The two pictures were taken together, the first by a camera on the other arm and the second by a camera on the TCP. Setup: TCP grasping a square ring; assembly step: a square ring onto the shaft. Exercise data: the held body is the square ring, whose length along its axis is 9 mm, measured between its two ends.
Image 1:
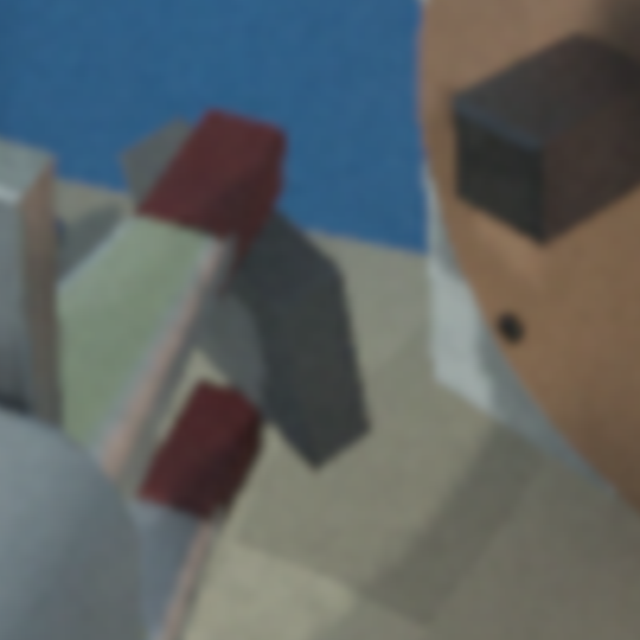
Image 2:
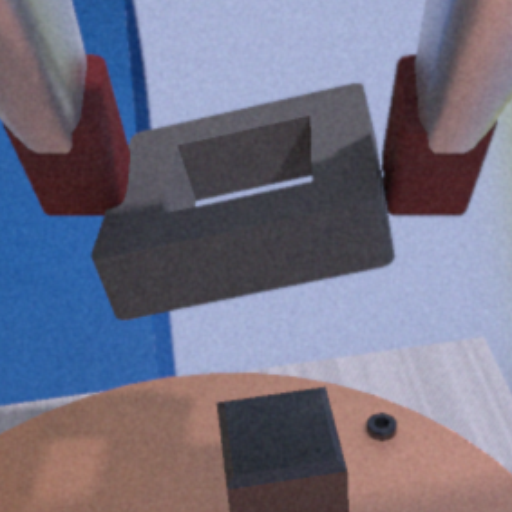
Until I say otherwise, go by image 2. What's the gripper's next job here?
Swing the square ring's rear end 11° to the right and 5° toward the viewer, pivoting on its leading end. Twist it 8° anticlockwise, as seen from its rear end. Shift the square ring 3.6 mm toward the viewer. Then slide it straight on.

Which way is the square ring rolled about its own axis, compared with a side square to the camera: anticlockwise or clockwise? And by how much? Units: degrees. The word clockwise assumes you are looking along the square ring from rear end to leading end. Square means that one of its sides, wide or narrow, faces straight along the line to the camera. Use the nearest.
11° clockwise

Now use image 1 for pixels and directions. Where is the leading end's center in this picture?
(276, 276)

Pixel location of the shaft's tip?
(491, 175)

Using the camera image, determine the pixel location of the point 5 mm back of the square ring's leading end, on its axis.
(243, 298)

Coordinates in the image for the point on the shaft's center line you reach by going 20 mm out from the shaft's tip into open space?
(378, 240)

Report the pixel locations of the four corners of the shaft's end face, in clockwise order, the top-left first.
(452, 109), (530, 150), (530, 241), (454, 198)

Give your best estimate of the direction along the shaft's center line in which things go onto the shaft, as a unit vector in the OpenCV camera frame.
[0.69, -0.45, 0.57]

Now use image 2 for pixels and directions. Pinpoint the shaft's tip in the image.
(278, 429)

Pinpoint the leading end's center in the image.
(258, 221)

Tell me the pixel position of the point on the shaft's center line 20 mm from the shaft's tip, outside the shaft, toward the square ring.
(269, 321)

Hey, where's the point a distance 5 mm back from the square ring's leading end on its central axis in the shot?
(247, 188)

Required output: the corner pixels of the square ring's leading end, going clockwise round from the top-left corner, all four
(151, 186), (376, 137), (396, 266), (113, 324)

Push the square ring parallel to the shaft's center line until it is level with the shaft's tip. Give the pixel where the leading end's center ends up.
(274, 411)

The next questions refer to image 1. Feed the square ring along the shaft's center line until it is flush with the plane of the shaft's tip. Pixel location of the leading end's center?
(471, 165)

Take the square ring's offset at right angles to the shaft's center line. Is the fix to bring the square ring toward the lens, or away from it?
Toward the lens, 2.7 mm.

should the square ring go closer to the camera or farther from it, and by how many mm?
closer to the camera, 2.7 mm
